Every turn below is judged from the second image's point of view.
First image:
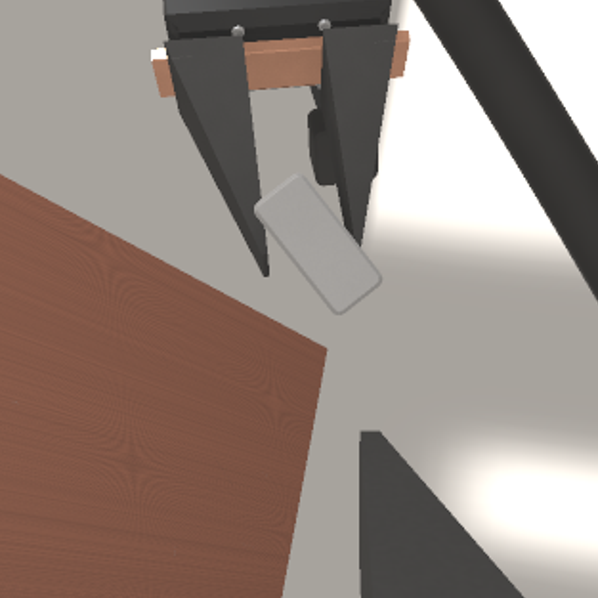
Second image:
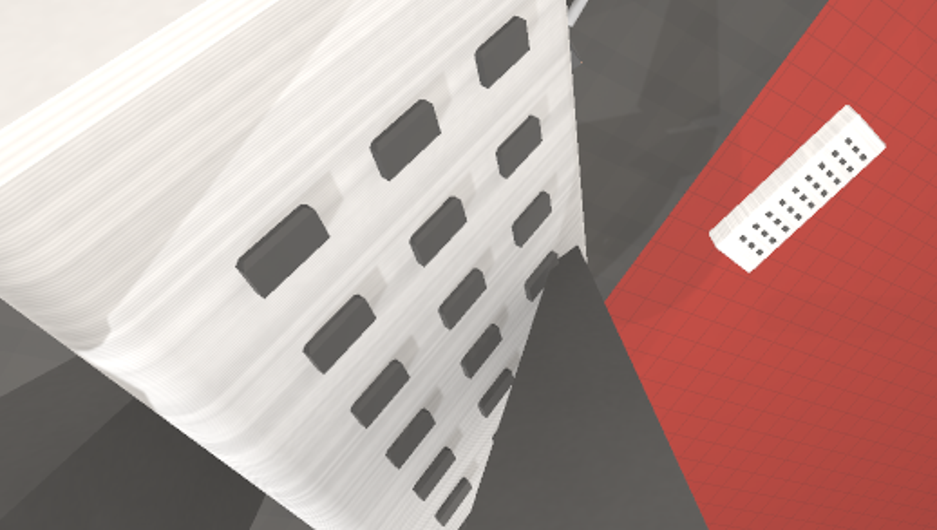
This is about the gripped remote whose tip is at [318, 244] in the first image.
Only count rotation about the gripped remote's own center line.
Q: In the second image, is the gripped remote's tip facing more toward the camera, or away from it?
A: away
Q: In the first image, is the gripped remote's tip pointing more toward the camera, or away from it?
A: toward
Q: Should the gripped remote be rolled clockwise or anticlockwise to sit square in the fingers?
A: anticlockwise
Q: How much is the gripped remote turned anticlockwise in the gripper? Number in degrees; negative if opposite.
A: -32
